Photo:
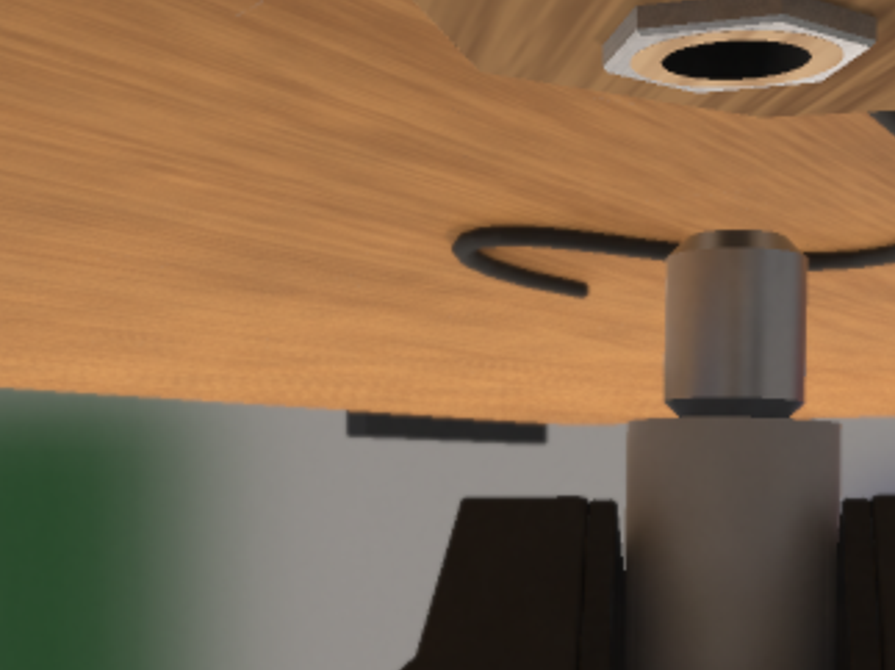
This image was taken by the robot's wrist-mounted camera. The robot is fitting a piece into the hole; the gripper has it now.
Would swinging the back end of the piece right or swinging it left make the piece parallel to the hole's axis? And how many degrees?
Right, 1.3°

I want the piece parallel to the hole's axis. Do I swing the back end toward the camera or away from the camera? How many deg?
Away, 1.0°

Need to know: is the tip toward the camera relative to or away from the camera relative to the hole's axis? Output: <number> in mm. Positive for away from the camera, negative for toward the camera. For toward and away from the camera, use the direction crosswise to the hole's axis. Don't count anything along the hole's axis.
2

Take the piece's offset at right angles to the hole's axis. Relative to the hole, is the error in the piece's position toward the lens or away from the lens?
Away from the lens
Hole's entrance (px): [735, 60]
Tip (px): [736, 238]
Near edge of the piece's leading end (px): [736, 229]
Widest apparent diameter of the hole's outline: 150 px
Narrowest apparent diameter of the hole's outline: 40 px
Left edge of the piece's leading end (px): [687, 238]
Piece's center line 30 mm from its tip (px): [729, 634]
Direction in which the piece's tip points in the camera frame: [0.02, -1.00, -0.01]
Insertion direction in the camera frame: [-0.01, -1.00, -0.03]
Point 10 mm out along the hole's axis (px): [736, 195]
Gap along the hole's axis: 13 mm
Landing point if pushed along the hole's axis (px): [736, 67]
